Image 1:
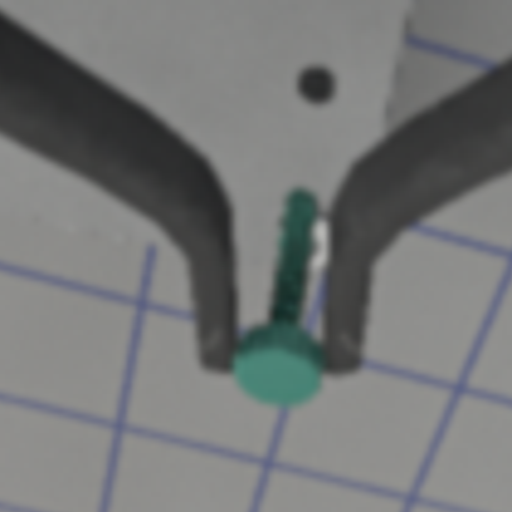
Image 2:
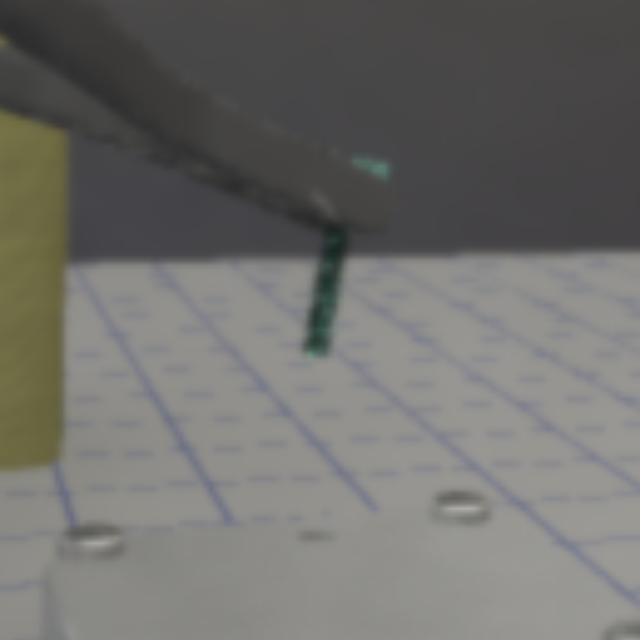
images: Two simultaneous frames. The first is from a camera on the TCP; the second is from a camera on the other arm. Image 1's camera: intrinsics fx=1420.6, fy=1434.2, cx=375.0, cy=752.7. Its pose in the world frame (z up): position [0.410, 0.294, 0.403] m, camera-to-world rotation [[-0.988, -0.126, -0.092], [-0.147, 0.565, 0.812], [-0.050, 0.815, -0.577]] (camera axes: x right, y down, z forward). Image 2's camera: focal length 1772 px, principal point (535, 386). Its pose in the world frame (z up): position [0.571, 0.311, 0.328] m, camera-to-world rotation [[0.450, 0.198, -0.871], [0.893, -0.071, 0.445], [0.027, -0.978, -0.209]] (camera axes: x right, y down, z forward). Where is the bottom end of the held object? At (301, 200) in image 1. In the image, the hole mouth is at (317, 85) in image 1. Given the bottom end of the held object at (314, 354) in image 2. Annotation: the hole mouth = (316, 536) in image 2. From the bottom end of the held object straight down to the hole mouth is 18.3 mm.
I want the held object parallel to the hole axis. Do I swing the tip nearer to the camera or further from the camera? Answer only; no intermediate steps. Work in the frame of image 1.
Further
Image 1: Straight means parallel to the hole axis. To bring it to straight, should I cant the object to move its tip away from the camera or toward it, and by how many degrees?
Tip away from the camera, 11°
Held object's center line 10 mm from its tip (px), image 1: (289, 290)
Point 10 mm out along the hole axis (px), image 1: (308, 146)
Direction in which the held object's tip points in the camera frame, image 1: [0.08, -0.91, 0.41]
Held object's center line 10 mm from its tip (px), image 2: (333, 253)
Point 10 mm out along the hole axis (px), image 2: (316, 437)
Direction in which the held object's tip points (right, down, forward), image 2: [-0.20, 0.97, 0.12]
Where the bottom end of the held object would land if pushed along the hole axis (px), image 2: (314, 536)
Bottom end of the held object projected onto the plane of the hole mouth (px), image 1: (317, 83)
